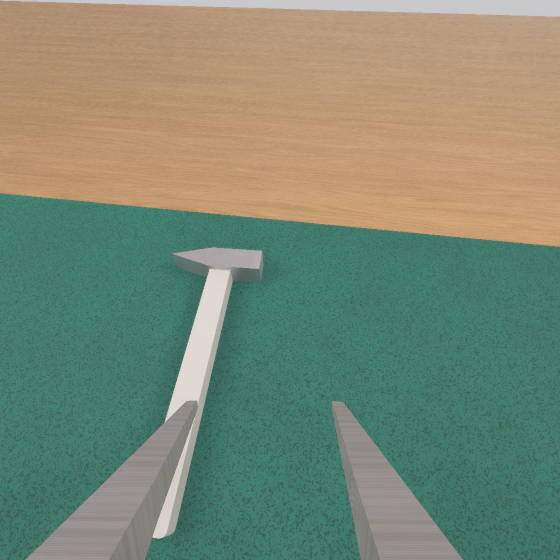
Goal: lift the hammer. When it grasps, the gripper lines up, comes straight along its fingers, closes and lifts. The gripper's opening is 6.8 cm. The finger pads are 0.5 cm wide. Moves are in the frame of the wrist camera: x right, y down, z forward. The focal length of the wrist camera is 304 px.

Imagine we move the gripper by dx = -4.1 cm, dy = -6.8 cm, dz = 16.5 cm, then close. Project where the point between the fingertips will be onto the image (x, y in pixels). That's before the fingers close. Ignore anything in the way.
(233, 274)

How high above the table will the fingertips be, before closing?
1.0 cm

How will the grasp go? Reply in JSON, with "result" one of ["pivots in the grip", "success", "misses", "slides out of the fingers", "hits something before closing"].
{"result": "success"}

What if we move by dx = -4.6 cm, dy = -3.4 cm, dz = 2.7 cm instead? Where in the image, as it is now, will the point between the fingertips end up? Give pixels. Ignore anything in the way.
(189, 329)

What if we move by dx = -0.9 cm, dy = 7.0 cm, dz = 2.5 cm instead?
(251, 505)

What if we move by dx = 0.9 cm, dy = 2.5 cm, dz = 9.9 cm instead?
(281, 385)

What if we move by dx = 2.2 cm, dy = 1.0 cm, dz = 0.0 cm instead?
(307, 424)
